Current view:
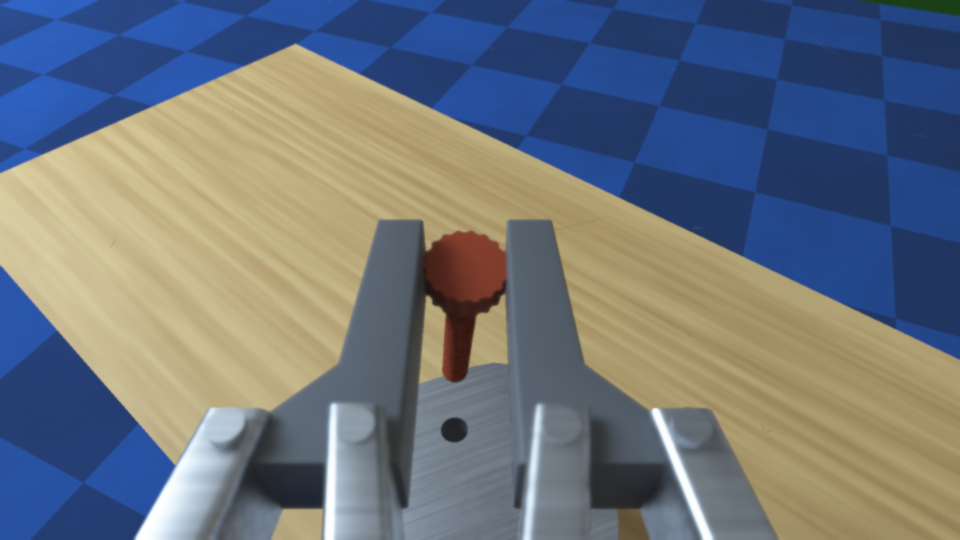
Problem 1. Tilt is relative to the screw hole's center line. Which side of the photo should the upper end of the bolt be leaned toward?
The left.
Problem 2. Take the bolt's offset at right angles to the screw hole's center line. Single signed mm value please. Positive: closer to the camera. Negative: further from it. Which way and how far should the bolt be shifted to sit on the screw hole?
-4.0
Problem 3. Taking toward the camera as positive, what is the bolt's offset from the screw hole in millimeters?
4.0 mm
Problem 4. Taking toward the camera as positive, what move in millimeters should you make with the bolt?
-4.0 mm
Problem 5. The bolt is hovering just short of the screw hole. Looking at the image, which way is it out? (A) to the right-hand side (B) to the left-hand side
A
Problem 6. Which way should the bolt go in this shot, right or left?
It should go left.
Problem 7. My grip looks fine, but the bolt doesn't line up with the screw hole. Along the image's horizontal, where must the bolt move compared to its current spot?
To the left of it.
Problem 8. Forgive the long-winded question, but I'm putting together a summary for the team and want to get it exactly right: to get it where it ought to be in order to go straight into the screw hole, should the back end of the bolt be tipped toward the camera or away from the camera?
Away
